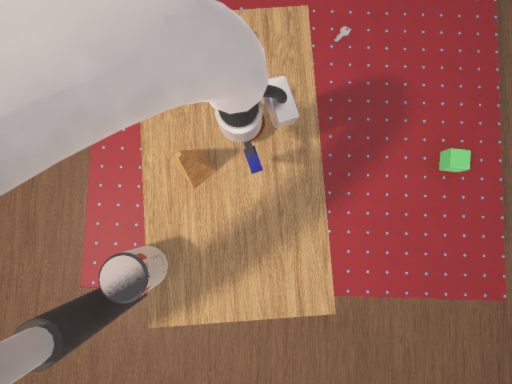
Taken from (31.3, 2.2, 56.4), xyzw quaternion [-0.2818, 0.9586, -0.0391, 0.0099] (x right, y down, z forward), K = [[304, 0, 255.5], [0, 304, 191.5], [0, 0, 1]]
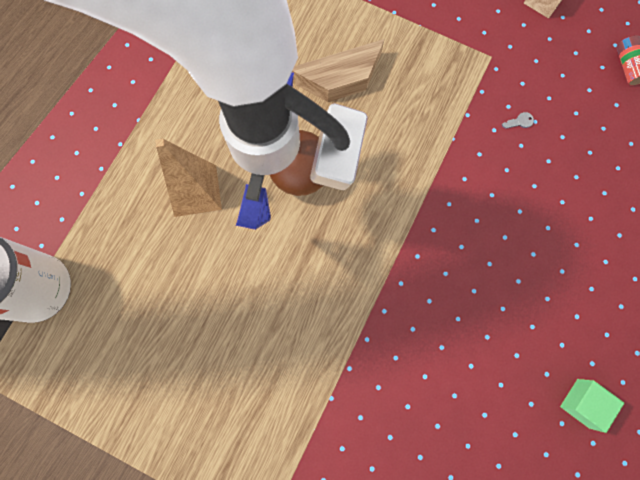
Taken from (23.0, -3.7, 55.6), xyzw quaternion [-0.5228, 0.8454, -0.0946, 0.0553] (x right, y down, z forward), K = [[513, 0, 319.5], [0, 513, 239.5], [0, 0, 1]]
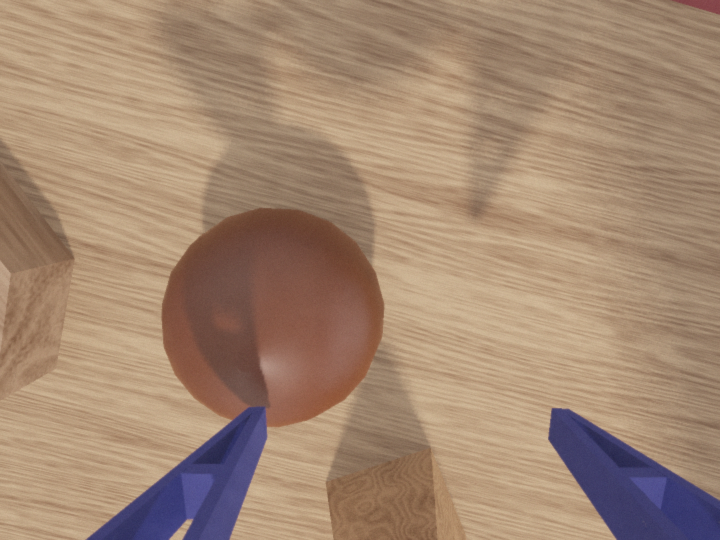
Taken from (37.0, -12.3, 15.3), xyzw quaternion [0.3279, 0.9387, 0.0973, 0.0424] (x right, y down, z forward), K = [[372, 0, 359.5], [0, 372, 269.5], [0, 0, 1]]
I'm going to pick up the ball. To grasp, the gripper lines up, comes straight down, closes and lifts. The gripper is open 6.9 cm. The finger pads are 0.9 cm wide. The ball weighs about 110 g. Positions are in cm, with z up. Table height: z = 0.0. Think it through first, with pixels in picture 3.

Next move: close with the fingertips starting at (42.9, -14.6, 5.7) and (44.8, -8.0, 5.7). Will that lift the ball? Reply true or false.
Open fingertips: (138, 259) and (250, 468)
Their height above the table: 5.7 cm
Way in: clear.
The fingers overlap it by 0.9 cm from their tips.
They meet a corner or a slope.
That's too steep for friction to hold.
Answer: false
